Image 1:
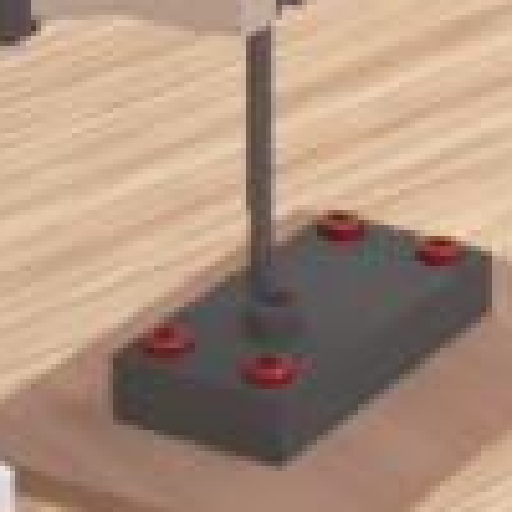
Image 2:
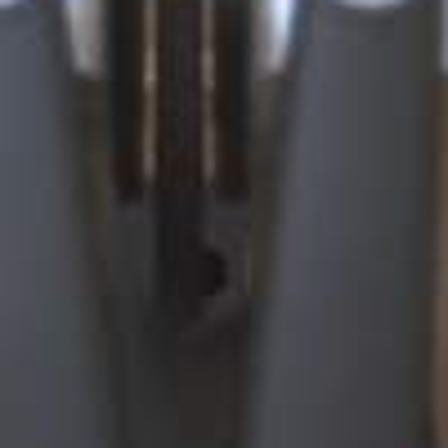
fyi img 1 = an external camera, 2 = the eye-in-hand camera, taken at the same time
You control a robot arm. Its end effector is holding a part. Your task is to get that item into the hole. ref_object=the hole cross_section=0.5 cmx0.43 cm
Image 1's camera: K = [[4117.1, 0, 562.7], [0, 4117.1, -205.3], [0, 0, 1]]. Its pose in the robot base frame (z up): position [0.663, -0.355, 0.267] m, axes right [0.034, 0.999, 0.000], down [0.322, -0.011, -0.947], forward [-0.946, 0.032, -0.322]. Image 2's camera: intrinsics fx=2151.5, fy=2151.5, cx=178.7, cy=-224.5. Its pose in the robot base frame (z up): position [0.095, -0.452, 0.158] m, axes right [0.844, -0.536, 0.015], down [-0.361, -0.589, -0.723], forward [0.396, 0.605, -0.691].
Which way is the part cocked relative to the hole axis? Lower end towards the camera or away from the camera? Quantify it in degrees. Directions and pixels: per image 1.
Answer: Towards, 0.4°
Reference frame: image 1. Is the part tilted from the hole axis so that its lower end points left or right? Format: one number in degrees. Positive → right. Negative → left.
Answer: -0.9
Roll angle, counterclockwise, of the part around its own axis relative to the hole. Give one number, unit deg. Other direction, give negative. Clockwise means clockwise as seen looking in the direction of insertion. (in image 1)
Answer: -0.4
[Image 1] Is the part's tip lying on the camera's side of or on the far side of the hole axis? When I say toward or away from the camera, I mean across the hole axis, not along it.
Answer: Far side
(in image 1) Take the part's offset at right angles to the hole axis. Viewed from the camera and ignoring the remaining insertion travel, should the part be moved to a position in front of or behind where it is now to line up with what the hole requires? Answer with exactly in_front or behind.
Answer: in_front
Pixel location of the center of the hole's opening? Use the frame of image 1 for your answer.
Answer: (274, 299)
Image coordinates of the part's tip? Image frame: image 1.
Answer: (261, 288)
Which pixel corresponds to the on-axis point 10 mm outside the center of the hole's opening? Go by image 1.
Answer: (272, 232)
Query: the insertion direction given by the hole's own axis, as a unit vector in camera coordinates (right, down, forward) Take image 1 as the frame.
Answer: [0.00, 0.95, 0.32]
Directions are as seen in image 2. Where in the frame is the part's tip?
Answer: (179, 306)
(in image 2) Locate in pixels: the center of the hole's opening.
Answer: (198, 271)
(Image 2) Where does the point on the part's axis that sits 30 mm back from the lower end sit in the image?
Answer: (179, 45)
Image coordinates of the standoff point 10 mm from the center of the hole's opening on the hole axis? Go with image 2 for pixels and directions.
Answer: (201, 193)
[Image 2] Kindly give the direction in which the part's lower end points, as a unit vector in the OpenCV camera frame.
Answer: [0.00, 0.73, 0.68]
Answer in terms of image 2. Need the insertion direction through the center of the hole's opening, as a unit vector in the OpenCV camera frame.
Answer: [-0.01, 0.72, 0.69]
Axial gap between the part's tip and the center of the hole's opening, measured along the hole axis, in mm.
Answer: 0.2 mm
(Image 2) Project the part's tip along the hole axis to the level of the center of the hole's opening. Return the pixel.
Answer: (179, 307)
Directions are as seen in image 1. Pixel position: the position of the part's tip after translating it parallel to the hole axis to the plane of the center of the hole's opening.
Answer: (261, 290)
